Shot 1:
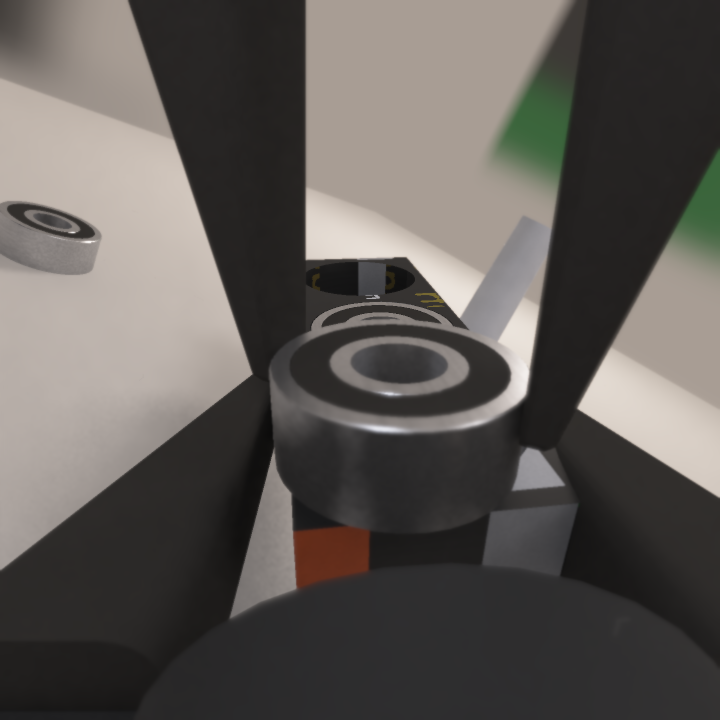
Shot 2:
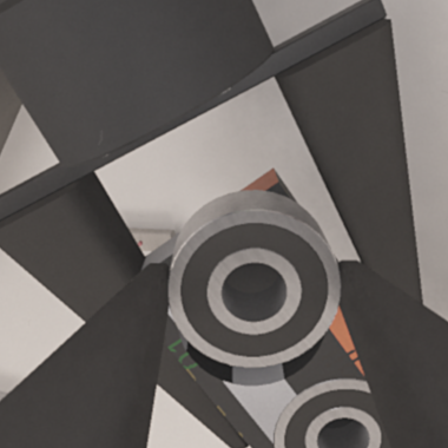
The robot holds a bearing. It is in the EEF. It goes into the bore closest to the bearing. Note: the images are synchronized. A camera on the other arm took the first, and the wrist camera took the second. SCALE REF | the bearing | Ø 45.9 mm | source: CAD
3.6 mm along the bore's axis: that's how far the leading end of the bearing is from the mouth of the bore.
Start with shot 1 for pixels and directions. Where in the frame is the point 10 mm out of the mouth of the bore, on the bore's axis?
(428, 376)
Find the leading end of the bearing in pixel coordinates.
(394, 448)
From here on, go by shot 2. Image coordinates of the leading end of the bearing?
(250, 265)
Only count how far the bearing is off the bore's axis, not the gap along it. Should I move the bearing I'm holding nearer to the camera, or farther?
I should move it farther.
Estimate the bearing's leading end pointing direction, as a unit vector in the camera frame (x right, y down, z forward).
[0.01, -0.36, 0.93]
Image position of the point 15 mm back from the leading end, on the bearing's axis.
(253, 287)
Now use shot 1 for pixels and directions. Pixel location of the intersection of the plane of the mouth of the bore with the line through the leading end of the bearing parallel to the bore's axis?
(394, 463)
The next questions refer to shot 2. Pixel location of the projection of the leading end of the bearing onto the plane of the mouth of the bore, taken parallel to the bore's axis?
(250, 261)
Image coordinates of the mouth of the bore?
(251, 320)
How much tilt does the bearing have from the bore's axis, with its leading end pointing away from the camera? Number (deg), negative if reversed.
-2.0
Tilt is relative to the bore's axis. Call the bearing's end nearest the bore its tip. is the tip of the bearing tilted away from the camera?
no
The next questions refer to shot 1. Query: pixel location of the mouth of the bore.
(425, 415)
